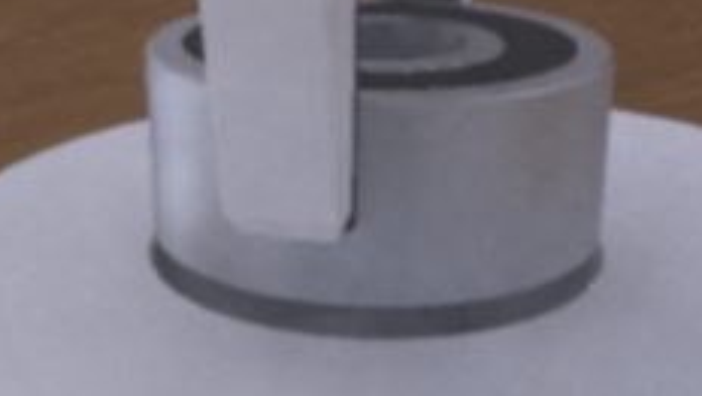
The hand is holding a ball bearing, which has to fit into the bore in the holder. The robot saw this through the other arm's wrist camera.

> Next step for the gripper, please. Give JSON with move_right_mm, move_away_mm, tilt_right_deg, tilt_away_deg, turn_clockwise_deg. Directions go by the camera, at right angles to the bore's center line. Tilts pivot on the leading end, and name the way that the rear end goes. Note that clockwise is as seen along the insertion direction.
{"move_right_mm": 0.0, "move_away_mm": 0.0, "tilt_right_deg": 0, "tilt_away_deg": 0, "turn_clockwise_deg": 0}
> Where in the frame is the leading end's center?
x=377, y=215
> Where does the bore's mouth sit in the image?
x=376, y=241
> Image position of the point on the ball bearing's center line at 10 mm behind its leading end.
x=379, y=83
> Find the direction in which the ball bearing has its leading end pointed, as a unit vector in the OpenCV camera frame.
[-0.02, 0.94, 0.35]
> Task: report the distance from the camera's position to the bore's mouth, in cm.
9.7 cm
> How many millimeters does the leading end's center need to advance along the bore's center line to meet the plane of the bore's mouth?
2 mm
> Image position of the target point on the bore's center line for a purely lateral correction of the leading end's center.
x=377, y=215
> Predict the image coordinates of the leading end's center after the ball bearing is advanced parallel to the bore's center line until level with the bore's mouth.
x=376, y=241
